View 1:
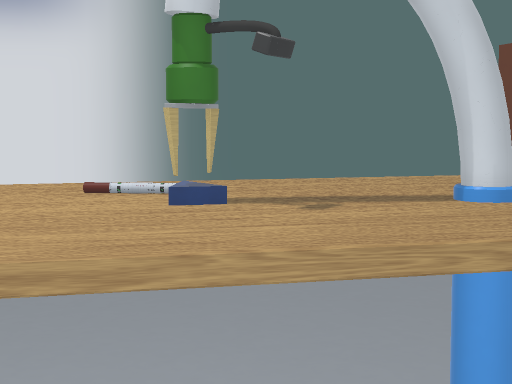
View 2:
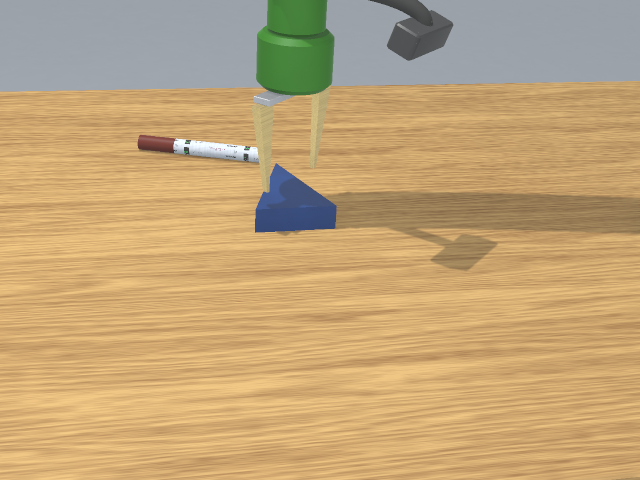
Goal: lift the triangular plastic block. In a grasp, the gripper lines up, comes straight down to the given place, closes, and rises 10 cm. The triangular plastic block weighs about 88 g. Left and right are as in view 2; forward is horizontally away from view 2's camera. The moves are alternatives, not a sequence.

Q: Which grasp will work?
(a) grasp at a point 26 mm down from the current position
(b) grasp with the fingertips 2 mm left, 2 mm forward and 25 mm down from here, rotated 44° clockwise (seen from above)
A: (b)
